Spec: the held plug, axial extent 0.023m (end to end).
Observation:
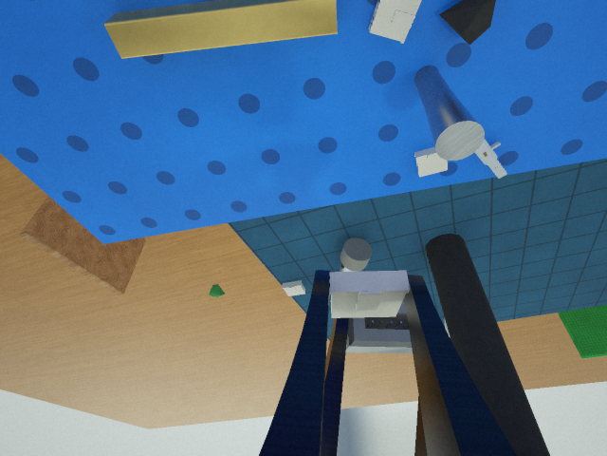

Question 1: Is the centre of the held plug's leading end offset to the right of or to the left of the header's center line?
Left
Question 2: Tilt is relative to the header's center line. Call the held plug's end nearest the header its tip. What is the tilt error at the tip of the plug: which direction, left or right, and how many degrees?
Right, 8°
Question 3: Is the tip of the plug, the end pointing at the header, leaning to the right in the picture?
Yes
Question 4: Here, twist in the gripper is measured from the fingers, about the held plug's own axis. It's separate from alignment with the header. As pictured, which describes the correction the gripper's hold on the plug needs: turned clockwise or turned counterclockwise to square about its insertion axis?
It needs to be turned clockwise.
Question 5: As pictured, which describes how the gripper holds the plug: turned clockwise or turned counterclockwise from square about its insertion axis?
It's held turned counterclockwise from square.
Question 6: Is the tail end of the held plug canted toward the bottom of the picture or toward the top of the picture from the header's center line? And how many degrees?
5 deg up
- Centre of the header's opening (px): [392, 321]
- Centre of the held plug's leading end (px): [362, 309]
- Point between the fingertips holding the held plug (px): [367, 279]
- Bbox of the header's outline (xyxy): [364, 312, 421, 330]
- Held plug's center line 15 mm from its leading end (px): [366, 292]
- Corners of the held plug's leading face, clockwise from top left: [330, 301], [392, 300], [395, 317], [331, 318]
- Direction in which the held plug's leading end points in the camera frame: [0.03, 0.60, 0.80]
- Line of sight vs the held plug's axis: 24 deg
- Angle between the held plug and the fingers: 71 deg
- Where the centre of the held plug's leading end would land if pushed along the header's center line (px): [354, 320]
